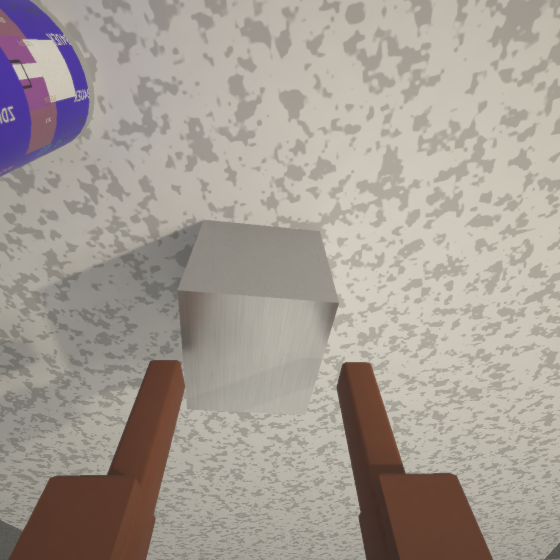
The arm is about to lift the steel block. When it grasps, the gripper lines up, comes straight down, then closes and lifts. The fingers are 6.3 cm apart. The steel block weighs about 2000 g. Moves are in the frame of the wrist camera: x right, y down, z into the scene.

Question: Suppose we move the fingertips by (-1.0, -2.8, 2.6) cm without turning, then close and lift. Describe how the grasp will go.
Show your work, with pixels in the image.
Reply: Open fingertips: (178, 299) and (307, 302)
Their height above the table: 3.0 cm
Way in: a finger hits the steel block at (322, 357).
Answer: A finger hits the steel block on the way in.

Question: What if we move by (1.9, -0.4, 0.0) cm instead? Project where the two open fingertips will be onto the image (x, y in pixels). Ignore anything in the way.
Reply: (229, 362) and (383, 364)

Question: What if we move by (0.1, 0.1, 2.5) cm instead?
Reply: (200, 359) and (330, 361)

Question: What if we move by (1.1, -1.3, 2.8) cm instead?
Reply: (222, 328) and (349, 330)
